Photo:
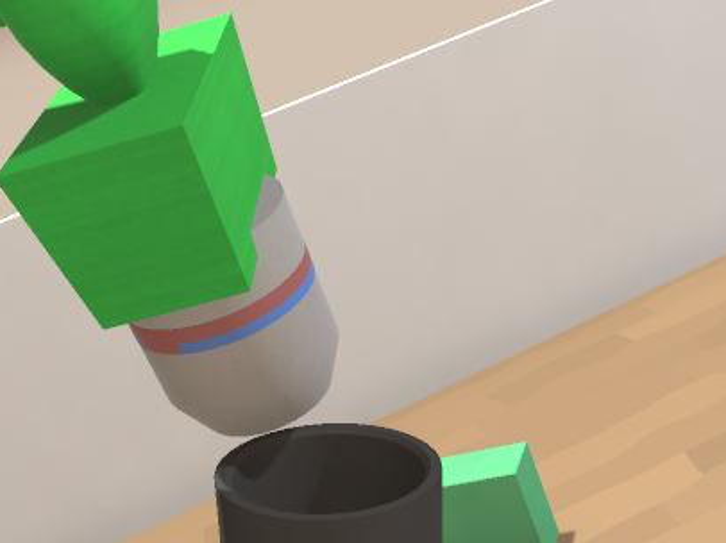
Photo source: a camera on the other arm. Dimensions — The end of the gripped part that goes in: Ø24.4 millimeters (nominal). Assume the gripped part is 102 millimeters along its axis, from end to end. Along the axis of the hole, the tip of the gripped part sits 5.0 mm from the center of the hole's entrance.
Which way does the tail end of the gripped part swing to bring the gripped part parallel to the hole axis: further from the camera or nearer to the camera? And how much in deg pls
11.6° further
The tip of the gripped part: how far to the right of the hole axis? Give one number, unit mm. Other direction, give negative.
-7
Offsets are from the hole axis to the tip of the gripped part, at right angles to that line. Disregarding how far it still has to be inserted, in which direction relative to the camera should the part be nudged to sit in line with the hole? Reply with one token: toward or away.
toward
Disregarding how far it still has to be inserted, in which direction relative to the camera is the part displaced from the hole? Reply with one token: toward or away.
away
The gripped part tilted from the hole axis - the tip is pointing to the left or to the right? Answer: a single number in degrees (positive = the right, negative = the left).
17.1
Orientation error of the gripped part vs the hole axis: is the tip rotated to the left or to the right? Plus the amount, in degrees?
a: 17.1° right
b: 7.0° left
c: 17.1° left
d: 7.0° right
a
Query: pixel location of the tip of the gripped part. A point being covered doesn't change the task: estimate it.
(268, 393)
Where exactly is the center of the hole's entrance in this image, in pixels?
(329, 466)
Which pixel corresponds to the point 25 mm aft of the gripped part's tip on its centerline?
(195, 235)
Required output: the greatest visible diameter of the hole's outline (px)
193
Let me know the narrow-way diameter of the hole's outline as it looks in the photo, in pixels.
82
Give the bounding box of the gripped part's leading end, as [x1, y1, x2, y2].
[205, 354, 331, 436]
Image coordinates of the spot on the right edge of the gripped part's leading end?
(331, 373)
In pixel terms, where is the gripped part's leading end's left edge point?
(205, 413)
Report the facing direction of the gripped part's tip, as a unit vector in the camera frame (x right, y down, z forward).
[0.25, 0.77, 0.59]
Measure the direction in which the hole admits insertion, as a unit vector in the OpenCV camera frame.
[-0.01, 0.92, 0.39]
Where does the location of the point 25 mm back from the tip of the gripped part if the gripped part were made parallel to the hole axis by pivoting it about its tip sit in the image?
(255, 212)
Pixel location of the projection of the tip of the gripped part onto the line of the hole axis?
(327, 431)
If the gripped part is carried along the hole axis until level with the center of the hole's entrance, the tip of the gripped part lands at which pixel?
(270, 427)
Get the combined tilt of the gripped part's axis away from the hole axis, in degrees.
20.6
